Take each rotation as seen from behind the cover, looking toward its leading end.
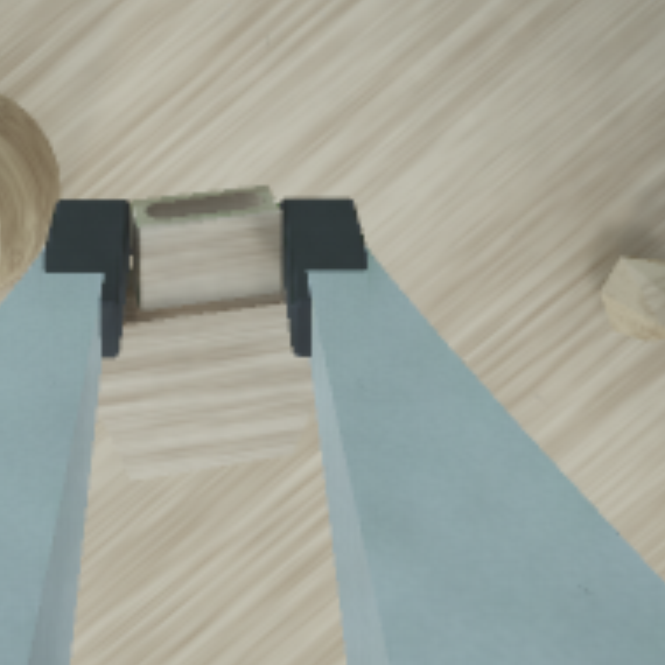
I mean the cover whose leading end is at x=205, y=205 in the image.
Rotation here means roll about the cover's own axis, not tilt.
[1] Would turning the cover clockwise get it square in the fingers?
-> no
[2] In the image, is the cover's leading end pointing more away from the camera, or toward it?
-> toward
